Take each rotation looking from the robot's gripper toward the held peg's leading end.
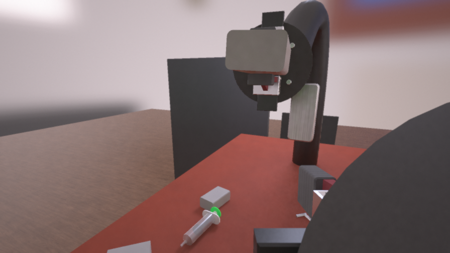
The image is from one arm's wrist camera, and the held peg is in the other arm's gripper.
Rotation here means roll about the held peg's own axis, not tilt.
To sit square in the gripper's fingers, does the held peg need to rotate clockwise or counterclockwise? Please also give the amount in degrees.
3 degrees clockwise
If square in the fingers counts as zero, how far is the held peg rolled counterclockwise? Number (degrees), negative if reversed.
3
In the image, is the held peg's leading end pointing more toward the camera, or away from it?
toward
